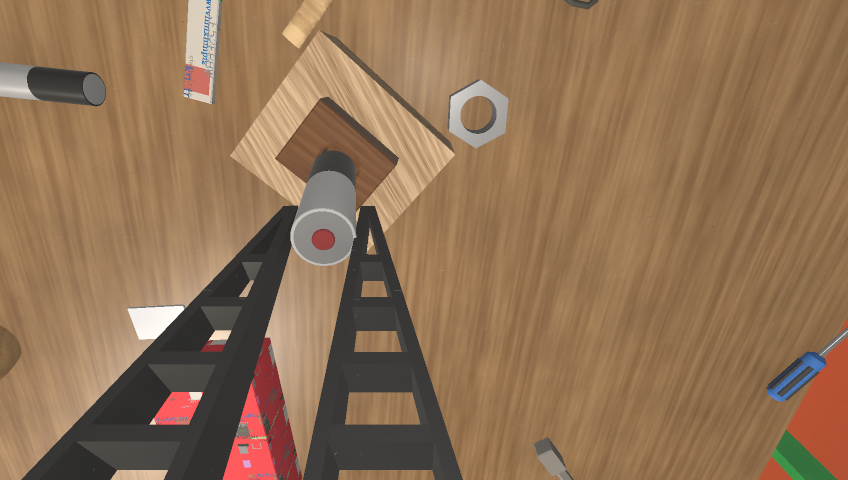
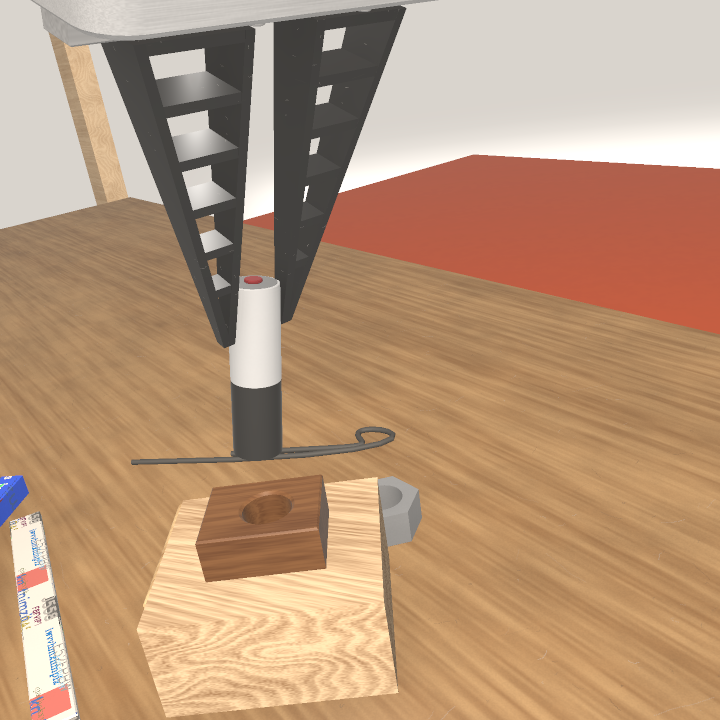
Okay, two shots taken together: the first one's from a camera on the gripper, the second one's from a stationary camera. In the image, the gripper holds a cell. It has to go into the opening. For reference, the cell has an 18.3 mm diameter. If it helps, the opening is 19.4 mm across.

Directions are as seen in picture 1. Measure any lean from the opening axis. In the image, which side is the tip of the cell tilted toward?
Left

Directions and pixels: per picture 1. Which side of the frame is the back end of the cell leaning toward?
Right

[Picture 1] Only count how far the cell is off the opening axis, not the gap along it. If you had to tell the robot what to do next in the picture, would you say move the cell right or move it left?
I'd say move it left.

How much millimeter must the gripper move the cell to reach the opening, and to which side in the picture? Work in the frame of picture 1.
3 mm to the left

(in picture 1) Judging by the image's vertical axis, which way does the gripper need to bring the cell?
Down

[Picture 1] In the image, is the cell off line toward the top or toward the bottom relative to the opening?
Toward the top

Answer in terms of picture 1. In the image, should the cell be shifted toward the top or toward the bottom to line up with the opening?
Toward the bottom

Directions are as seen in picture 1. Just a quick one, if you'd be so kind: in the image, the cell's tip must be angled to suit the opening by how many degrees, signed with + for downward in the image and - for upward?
+4°
